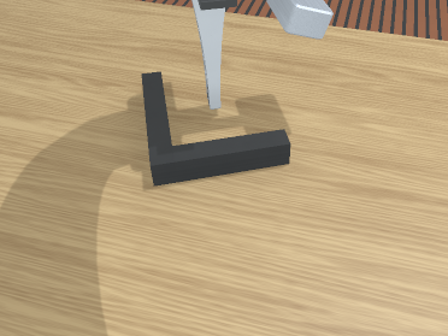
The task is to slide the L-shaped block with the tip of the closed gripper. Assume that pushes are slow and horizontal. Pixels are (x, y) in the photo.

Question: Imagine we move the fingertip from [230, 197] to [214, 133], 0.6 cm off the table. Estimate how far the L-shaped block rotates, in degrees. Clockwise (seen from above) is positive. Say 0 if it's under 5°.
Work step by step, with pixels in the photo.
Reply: In the photo, it goes mostly up.
The center of mass is at [188, 136]. Projected to the push's height, it's at [188, 141].
The push's line passes right of the center of mass.
Pushing up, right of the center of mass, turns it counterclockwise.
Answer: -20
